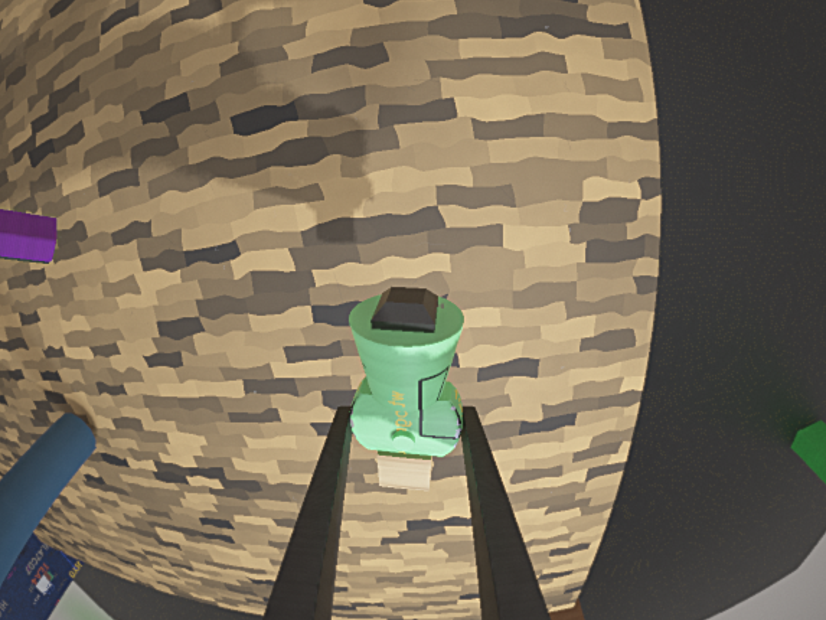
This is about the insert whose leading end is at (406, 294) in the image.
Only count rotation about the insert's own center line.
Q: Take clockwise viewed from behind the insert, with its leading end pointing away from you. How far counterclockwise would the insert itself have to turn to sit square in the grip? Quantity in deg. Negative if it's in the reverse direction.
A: -7

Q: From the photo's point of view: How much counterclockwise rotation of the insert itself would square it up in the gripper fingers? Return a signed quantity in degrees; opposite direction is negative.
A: +7
